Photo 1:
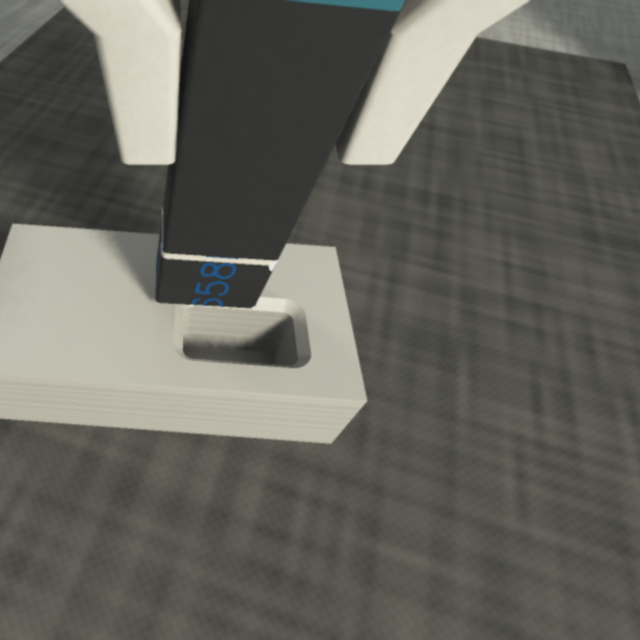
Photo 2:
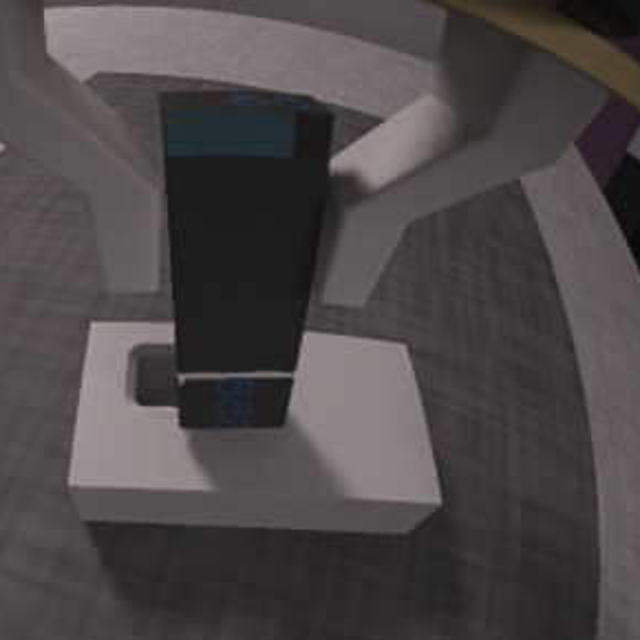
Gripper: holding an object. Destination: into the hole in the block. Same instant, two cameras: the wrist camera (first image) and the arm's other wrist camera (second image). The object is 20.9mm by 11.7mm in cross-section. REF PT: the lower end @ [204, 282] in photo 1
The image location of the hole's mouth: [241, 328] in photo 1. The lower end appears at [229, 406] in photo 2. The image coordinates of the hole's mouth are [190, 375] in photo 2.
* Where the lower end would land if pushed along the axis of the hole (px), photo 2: [228, 413]
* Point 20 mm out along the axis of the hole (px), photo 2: [194, 310]
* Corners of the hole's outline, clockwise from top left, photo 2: [137, 349], [243, 353], [246, 405], [133, 401]
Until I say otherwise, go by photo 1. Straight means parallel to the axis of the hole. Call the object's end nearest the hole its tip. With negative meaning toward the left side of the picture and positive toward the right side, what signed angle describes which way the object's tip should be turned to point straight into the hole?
+4°
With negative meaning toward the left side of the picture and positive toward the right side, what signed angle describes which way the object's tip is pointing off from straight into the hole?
-4°
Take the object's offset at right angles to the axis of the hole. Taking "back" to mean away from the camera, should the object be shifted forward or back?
forward
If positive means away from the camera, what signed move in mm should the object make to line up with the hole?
-8 mm
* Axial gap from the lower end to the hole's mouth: 3 mm
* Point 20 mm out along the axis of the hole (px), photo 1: [265, 251]
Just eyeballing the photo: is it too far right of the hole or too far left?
It's too far left.
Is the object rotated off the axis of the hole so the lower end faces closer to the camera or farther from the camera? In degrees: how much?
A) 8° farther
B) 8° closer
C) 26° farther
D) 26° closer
A
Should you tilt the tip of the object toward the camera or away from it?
toward
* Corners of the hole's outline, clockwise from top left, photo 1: [185, 298], [295, 306], [302, 360], [183, 351]
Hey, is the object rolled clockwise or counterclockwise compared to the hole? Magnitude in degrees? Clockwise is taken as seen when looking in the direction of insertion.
Counterclockwise, 3°
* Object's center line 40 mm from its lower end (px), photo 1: [259, 96]
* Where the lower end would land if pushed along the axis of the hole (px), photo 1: [203, 291]
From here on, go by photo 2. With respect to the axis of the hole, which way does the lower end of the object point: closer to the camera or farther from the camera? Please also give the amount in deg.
Closer, 8°
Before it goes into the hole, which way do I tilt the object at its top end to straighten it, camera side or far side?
Camera side
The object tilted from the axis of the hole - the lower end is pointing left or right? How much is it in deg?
Right, 4°
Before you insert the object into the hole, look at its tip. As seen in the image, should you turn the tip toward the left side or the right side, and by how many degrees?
The left side, 4 degrees
